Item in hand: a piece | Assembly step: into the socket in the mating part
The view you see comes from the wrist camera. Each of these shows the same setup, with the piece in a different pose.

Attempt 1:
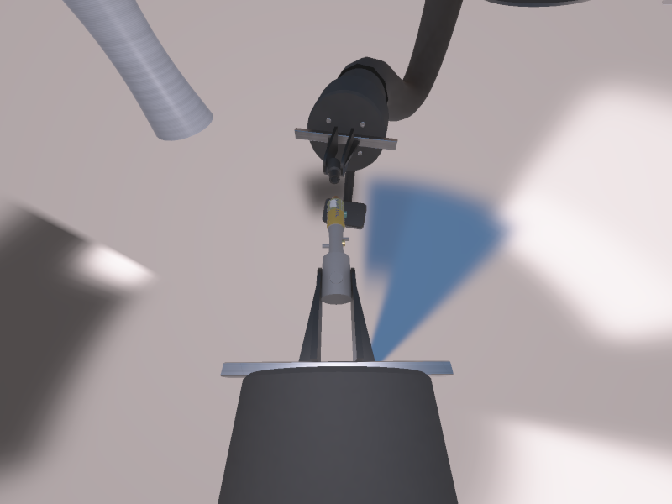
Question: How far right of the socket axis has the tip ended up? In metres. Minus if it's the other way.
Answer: 0.000

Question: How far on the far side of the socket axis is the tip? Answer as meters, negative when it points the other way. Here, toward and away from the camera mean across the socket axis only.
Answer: -0.001

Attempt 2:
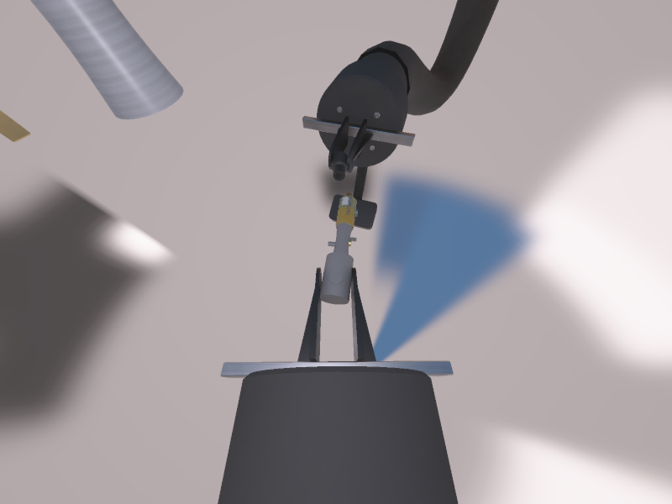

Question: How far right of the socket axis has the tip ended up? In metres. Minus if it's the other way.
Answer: +0.009

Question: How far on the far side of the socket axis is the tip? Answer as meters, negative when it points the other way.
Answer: +0.008

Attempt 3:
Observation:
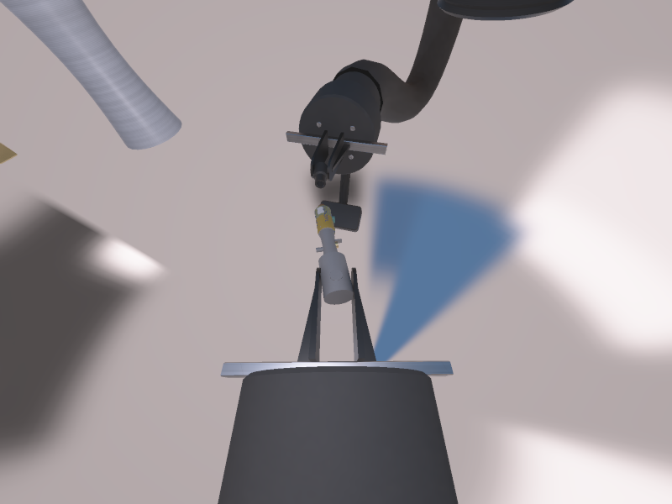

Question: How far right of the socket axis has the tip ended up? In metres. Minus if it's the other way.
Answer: +0.002

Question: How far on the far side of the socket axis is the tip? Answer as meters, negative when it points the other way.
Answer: +0.003

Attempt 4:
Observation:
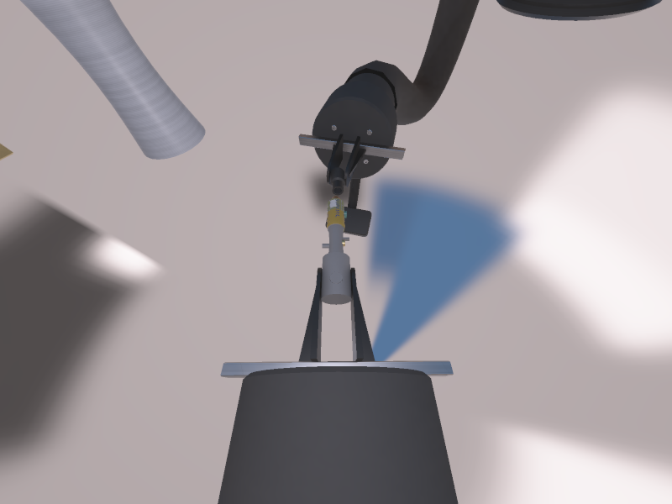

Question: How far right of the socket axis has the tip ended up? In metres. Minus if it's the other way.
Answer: -0.002

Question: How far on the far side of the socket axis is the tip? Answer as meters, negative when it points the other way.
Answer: -0.002

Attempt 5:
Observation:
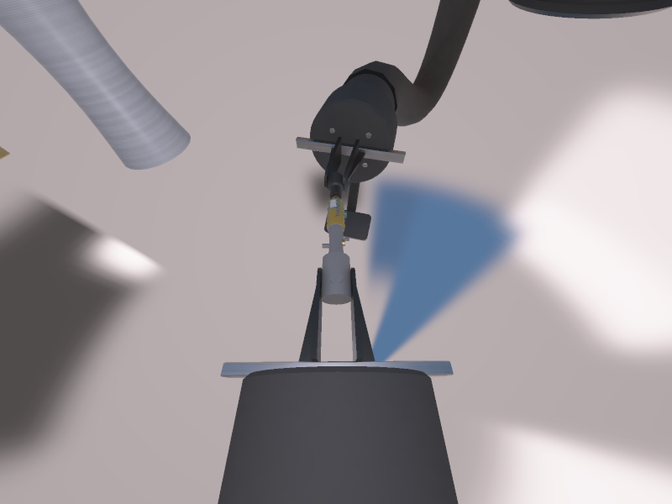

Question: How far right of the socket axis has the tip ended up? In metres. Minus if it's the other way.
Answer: 0.000

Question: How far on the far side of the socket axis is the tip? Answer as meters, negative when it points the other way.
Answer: 0.000

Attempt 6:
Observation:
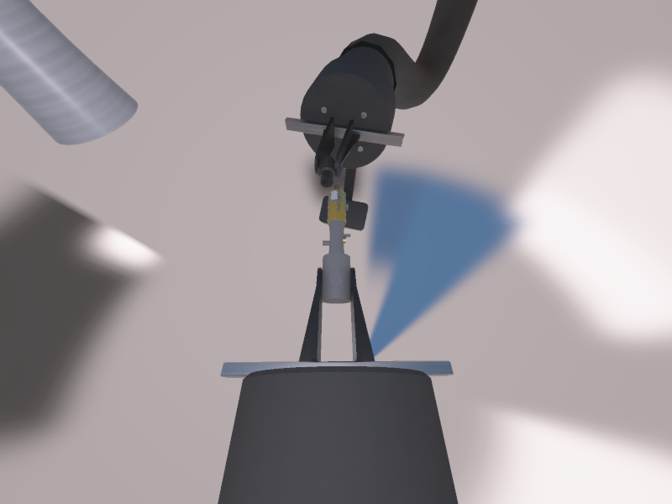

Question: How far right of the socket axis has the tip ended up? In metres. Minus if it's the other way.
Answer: +0.008

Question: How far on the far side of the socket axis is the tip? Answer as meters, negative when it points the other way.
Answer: +0.004

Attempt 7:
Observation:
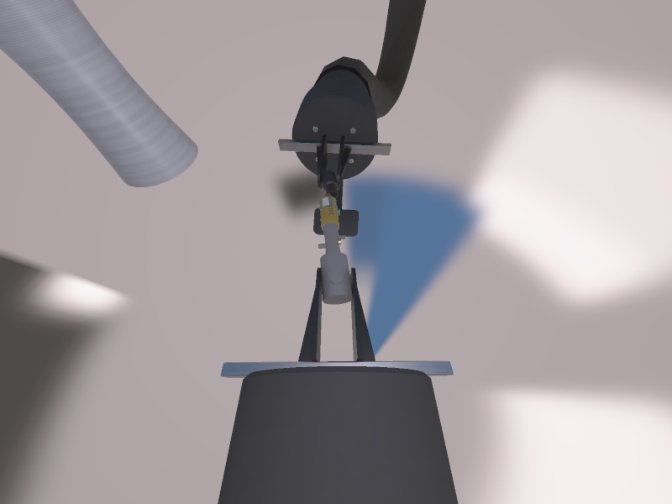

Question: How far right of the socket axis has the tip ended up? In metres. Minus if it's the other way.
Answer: -0.004

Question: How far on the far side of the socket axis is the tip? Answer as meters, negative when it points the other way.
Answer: -0.001

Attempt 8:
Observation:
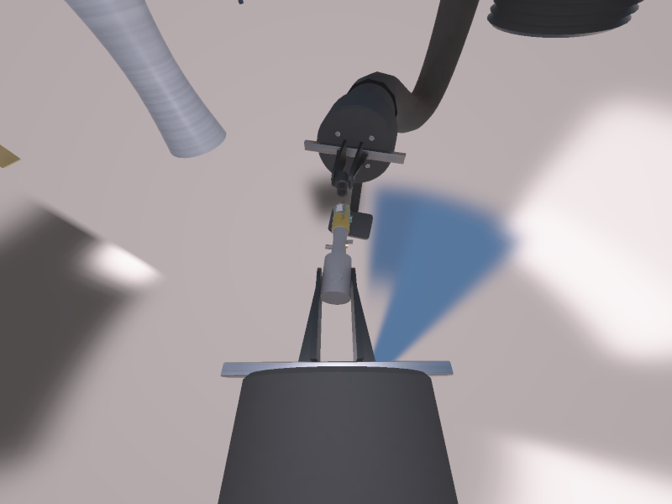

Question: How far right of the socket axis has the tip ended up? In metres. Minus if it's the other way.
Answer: 0.000

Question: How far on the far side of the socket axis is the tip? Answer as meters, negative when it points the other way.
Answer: -0.002
